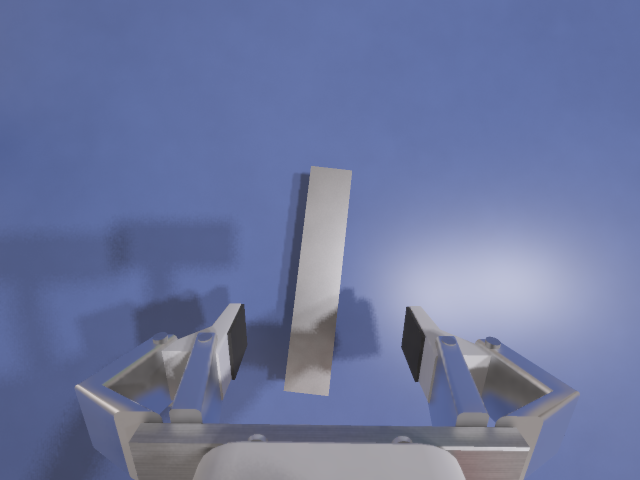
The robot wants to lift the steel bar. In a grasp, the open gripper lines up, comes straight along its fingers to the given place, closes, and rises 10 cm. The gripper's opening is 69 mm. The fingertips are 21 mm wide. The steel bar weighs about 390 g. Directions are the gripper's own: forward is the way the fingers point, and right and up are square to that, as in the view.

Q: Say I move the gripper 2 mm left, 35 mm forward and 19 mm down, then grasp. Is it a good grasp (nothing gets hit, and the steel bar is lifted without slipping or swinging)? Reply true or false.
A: true

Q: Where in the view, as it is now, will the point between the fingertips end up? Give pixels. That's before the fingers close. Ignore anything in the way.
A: (320, 316)

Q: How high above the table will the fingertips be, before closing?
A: 12 mm
